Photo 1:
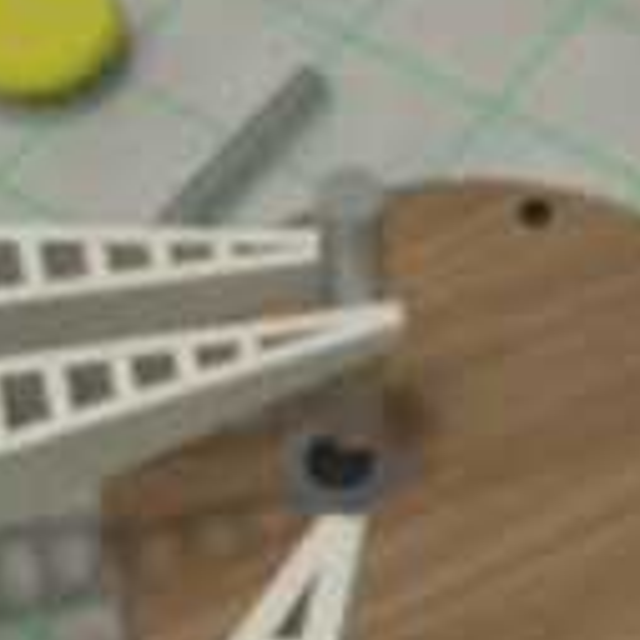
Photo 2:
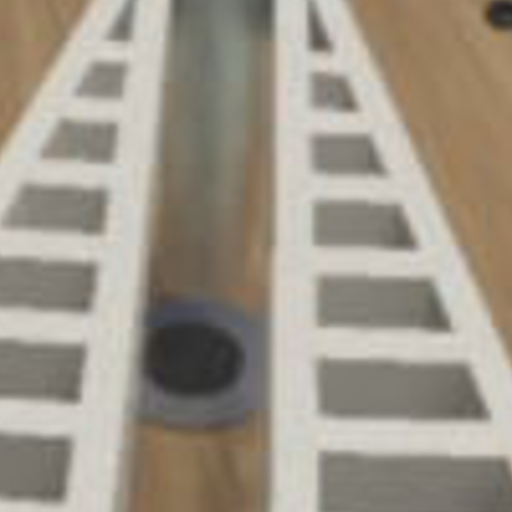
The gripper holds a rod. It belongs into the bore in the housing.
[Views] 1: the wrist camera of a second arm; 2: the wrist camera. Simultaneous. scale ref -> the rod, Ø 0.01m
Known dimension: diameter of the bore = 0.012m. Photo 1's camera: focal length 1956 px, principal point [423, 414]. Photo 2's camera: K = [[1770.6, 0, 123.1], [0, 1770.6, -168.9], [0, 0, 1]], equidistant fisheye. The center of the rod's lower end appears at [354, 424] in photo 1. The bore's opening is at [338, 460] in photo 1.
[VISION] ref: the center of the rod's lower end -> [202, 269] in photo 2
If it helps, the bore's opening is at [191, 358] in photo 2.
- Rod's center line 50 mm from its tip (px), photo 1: [351, 244]
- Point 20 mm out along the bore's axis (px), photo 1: [335, 397]
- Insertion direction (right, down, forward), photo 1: [-0.01, 0.54, 0.84]
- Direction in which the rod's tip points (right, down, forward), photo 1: [-0.02, 0.53, 0.85]
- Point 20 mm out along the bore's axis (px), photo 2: [198, 229]
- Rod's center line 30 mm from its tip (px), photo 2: [218, 51]
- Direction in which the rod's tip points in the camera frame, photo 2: [-0.02, 0.87, 0.50]
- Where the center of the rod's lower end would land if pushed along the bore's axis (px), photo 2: [198, 340]
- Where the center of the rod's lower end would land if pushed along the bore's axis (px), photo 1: [355, 460]
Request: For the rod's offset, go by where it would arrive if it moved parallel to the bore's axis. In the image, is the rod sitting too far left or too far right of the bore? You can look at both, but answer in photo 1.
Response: Right
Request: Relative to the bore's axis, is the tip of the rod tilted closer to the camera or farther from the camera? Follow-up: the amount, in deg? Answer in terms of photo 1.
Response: Farther, 0.6°
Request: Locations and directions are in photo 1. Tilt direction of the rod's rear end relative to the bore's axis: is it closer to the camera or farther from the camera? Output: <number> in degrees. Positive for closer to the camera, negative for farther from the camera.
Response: +0.6
